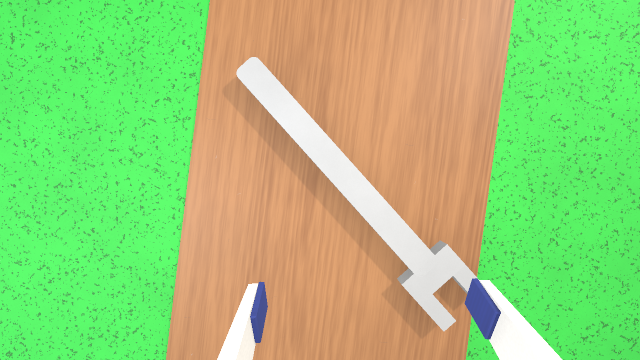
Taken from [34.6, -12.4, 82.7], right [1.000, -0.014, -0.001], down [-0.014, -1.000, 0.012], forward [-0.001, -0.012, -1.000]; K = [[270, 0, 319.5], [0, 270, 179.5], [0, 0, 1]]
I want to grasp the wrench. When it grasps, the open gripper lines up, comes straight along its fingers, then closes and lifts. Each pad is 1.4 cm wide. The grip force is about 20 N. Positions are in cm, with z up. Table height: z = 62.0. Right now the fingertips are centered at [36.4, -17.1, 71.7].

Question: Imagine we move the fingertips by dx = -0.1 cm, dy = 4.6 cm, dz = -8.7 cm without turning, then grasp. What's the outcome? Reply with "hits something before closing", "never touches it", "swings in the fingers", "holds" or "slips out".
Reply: slips out

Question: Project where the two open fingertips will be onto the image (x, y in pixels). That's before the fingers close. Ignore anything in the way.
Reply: [287, 178] and [399, 176]

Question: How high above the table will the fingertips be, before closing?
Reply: 1.0 cm

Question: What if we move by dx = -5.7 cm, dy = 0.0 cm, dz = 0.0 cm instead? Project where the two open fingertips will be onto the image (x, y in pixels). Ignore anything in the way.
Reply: [126, 295] and [327, 292]

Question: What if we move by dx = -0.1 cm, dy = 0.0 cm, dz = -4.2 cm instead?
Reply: [279, 261] and [424, 259]

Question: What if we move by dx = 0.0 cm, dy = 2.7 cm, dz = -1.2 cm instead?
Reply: [270, 222] and [453, 219]

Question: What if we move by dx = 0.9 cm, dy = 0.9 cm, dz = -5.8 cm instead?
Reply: [299, 238] and [430, 235]

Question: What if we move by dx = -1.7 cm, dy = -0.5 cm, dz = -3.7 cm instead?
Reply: [249, 273] and [399, 271]

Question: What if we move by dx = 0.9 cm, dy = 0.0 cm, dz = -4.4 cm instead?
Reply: [297, 260] and [440, 257]

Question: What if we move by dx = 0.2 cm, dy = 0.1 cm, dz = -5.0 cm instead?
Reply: [286, 255] and [424, 252]

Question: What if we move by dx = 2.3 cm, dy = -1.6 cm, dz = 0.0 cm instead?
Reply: [323, 332] and [524, 328]
